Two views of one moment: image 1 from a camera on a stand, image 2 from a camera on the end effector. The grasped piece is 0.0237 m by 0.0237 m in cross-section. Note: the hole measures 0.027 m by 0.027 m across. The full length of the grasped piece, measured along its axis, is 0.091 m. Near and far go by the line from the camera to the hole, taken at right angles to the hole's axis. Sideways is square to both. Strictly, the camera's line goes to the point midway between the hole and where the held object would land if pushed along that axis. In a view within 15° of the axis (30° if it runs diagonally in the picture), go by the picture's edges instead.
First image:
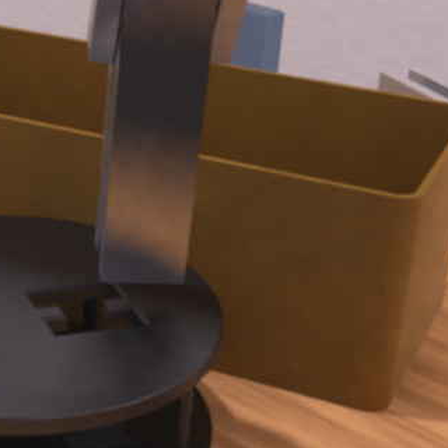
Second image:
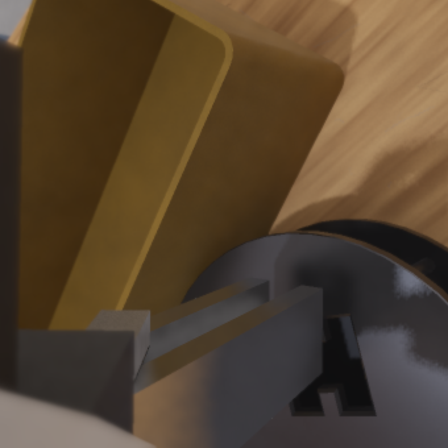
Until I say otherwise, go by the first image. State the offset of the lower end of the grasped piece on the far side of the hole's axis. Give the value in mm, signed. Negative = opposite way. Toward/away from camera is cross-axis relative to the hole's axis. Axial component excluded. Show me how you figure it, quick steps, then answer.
The first image: leading end at (138, 261), hole at (85, 306)
The second image: leading end at (284, 323), hole at (320, 366)
Let g be the gap along the axis, d the offset away from the first image's camera, and s the offset to the right in the first image
s ≈ 14.5 mm
In the first image it looks 14.0 mm out along the axis: 0.88 g + 0.47 d - 0.01 s = 14.0
In the second image it looks -15.1 mm across the axis (down is positive): -0.75 d - 0.66 s = -15.1
Solving: g = 12.1 mm, d = 7.4 mm
Final answer: 7.4
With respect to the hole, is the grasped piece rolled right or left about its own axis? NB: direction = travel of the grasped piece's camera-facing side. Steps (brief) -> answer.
Across its leading end, its midline runs from (97, 260) to (178, 262)
Matched to the hole, that would run from (100, 266) to (175, 257)
So it's rolled about 16° left
Final answer: left
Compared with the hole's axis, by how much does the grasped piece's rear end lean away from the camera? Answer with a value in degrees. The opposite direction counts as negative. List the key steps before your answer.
If it were straight, the grasped piece would be seen about 64° from end-on
It's seen about 60° from end-on
Its rear end leans 64 - 60 = 4° closer to the camera, so its leading end points farther from the camera
Final answer: -4
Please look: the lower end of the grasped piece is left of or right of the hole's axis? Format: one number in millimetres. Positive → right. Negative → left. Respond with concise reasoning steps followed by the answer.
Leading end at (138, 261), hole at (85, 306)
Gap along the axis ≈ 12.2 mm
Pushed straight in, it lands at (135, 298)
Its miss has a component of 49.4 px right
Scale that way ≈ 3.41 px/mm
Offset = 49.4 / 3.41 = 14.5 mm
Final answer: 14.5
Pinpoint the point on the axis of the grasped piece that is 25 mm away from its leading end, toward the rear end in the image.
(145, 186)
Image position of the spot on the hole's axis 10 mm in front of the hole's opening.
(87, 276)
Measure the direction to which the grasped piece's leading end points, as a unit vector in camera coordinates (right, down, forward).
[-0.04, 0.87, 0.50]
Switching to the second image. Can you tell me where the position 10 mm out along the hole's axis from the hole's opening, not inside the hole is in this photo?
(304, 377)
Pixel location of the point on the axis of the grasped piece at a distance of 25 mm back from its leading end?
(242, 349)
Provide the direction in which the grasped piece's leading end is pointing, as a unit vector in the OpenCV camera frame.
[0.51, 0.04, 0.86]
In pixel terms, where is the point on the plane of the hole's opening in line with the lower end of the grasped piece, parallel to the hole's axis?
(304, 312)
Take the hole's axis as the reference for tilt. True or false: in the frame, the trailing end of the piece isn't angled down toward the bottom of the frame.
False
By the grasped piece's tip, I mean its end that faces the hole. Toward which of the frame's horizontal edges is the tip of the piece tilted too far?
Toward the top edge
